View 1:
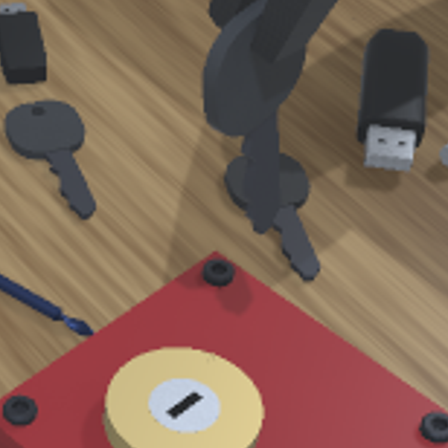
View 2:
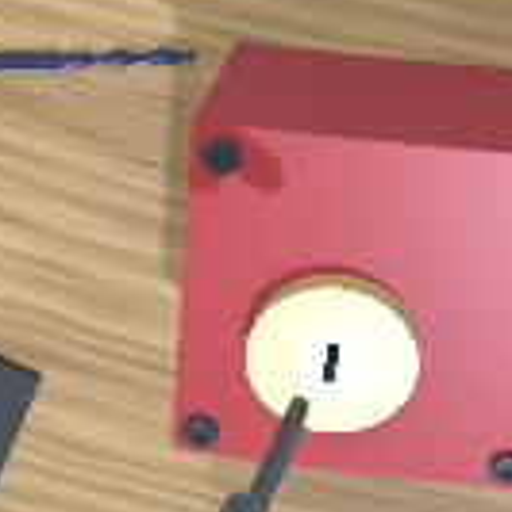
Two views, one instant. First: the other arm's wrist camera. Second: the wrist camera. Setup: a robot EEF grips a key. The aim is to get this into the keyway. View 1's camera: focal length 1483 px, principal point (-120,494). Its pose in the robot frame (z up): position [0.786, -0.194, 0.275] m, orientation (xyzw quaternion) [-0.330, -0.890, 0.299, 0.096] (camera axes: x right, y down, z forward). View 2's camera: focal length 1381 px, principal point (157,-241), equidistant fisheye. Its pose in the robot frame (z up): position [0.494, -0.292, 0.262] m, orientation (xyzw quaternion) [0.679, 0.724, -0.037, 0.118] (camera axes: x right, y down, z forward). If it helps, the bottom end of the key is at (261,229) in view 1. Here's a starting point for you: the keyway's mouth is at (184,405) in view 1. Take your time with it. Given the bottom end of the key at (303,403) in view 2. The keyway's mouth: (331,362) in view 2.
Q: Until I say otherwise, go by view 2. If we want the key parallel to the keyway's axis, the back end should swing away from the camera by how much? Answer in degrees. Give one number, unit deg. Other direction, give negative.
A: -10
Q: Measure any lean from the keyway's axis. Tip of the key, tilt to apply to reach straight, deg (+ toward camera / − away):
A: -10°
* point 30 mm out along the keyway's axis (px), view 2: (309,457)
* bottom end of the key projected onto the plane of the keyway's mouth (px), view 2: (330,291)
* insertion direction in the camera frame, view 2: [0.22, -0.11, 0.97]
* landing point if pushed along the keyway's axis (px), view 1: (229,363)
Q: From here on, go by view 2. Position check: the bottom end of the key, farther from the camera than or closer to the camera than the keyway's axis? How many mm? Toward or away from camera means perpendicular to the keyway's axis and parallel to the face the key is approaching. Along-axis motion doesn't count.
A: 14.4 mm closer
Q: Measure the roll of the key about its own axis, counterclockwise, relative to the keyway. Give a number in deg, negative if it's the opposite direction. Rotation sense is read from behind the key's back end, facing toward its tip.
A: 0
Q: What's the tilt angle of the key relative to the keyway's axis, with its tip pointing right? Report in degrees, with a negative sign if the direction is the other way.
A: 7
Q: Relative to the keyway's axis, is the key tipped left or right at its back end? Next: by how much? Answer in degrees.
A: 7° left
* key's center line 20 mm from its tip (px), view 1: (258,144)
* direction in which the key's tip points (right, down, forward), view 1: [0.23, 0.58, 0.78]
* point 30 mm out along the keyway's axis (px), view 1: (207,298)
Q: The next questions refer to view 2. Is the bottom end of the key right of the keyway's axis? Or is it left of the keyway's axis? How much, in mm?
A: 2.9 mm left
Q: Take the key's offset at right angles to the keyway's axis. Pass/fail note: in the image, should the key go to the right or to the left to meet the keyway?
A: To the right
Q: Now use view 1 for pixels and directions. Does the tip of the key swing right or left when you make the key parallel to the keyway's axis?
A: left
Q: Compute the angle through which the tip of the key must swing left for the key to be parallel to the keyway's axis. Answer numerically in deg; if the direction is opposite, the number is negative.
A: 11
